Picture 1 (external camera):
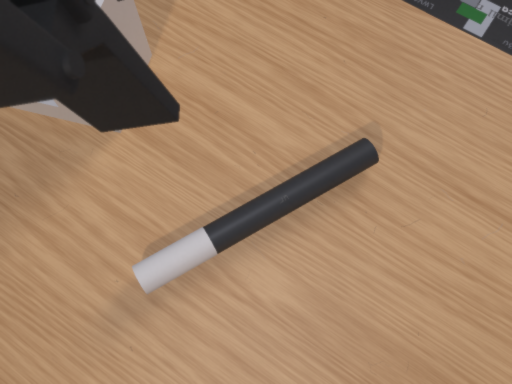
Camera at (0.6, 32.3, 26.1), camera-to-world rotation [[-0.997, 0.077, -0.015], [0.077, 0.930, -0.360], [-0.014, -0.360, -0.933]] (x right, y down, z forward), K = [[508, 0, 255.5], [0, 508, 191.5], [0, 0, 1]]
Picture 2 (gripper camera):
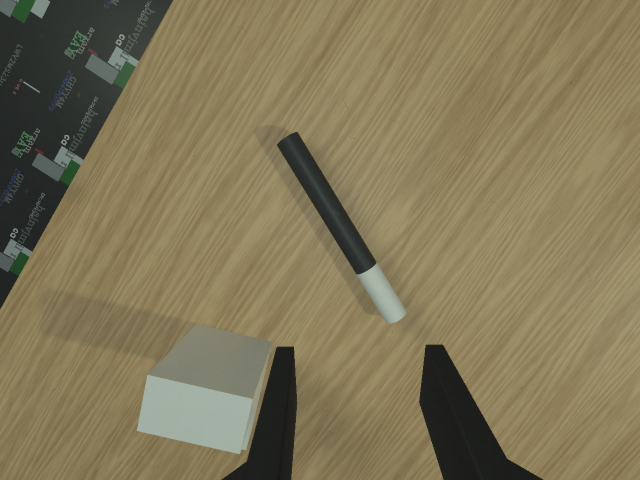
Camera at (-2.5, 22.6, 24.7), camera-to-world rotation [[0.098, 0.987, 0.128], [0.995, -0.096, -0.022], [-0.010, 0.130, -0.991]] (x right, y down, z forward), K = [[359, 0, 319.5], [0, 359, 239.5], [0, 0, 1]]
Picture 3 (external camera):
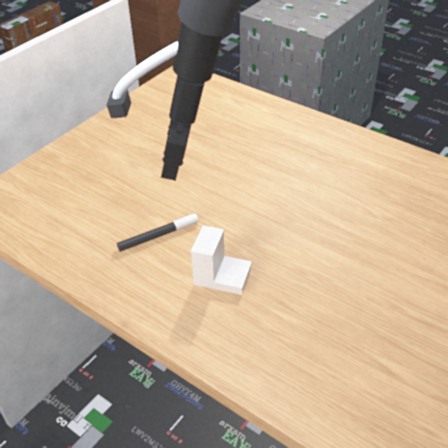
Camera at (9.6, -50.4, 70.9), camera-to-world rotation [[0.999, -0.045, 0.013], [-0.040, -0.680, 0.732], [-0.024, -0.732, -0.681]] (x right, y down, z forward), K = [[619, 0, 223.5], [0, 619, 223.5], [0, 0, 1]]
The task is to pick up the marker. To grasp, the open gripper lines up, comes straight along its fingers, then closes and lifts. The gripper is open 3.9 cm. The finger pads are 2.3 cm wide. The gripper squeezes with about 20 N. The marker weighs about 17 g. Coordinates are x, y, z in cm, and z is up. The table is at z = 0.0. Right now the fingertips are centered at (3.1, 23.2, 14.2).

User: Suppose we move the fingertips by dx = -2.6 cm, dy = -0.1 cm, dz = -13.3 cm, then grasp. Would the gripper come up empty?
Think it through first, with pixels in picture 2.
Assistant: Open fingertips: (305, 239) and (363, 238)
Their height above the table: 0.9 cm
Way in: a finger hits the marker at (365, 259).
Answer: Yes.

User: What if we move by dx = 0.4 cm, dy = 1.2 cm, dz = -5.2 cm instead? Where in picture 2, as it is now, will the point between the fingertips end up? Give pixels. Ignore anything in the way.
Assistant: (375, 323)

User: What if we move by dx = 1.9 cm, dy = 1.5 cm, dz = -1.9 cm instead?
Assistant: (397, 394)

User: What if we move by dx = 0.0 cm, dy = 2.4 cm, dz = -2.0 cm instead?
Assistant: (419, 341)

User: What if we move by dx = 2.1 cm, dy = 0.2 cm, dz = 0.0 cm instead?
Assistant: (369, 437)

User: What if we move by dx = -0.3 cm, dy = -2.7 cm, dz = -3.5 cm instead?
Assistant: (282, 330)

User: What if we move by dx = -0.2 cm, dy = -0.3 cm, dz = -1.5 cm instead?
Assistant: (346, 348)

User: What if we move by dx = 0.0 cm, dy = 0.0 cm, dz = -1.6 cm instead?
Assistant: (354, 352)
